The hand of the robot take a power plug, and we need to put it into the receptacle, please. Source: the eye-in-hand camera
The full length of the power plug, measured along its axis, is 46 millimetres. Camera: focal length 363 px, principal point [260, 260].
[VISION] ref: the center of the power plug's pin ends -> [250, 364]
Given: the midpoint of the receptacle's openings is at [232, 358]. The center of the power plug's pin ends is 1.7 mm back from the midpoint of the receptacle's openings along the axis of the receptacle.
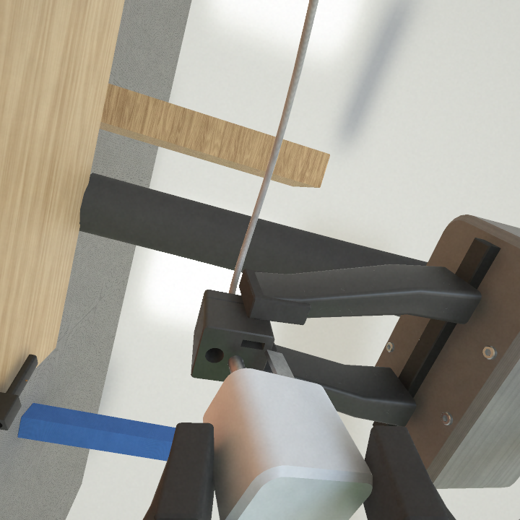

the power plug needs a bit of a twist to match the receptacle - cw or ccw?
ccw
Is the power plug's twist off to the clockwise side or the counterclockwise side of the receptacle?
clockwise
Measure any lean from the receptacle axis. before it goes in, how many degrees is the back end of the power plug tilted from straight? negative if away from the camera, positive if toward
-3°
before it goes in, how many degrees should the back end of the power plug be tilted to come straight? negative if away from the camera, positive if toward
+3°
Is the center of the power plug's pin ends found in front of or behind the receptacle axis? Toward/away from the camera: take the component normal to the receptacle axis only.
behind
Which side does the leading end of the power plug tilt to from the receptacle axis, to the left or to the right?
left
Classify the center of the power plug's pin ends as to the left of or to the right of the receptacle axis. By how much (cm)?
right, 0.6 cm
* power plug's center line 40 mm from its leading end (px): [294, 484]
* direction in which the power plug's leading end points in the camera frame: [-0.28, -0.44, 0.85]
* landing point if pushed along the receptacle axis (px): [250, 360]
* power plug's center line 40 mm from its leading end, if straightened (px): [267, 485]
